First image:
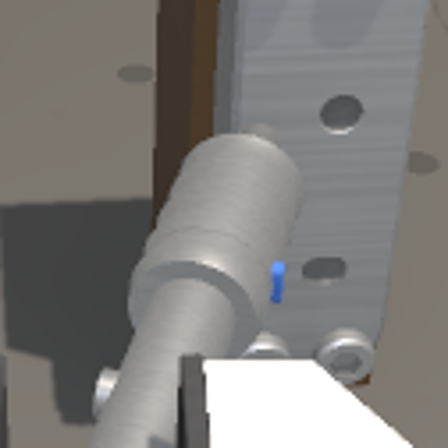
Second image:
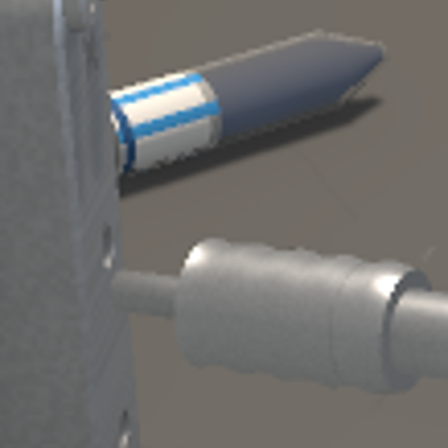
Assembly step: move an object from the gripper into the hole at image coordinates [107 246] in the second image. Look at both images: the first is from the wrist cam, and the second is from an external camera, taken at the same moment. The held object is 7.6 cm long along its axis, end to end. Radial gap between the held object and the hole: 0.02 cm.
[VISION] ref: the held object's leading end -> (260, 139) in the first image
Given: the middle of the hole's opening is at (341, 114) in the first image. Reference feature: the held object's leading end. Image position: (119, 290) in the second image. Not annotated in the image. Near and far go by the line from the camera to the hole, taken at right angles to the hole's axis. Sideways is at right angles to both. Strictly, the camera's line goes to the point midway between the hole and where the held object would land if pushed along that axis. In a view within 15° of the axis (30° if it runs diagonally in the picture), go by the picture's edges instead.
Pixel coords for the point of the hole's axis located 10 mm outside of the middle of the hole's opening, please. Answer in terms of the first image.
(364, 168)

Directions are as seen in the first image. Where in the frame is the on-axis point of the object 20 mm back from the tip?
(216, 251)

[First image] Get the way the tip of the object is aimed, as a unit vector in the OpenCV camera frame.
[0.28, -0.55, 0.79]

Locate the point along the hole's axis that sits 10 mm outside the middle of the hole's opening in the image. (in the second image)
(210, 246)

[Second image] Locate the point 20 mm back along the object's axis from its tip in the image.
(311, 317)

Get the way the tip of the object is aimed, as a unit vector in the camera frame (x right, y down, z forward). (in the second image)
[-0.84, -0.10, 0.53]

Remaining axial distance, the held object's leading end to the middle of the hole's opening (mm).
2.7 mm

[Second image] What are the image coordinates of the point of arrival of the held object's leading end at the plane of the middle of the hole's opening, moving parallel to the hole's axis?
(91, 290)

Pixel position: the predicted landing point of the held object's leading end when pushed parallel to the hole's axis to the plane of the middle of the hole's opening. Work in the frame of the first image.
(255, 125)

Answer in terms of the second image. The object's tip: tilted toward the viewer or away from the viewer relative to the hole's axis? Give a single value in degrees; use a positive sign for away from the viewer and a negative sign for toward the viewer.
19.6

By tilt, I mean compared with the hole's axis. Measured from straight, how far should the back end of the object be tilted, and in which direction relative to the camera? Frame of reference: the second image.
19.6°, away from the camera

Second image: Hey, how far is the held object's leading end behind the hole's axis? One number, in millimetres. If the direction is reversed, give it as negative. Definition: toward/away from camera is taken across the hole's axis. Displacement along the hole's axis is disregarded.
-7.5

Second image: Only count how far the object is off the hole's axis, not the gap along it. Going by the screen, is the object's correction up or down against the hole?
The correction is up on the screen.

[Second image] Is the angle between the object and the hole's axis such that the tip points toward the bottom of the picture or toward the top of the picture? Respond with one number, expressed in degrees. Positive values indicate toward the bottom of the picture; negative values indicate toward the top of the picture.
-6.9
